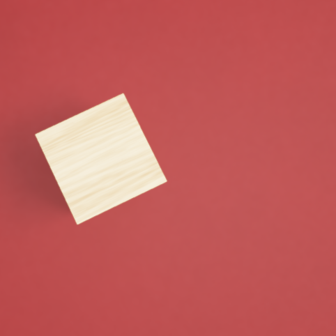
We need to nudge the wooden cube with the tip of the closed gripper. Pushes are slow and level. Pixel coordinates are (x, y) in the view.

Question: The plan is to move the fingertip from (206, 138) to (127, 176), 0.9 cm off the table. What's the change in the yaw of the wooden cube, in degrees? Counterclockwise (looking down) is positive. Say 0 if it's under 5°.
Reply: -38
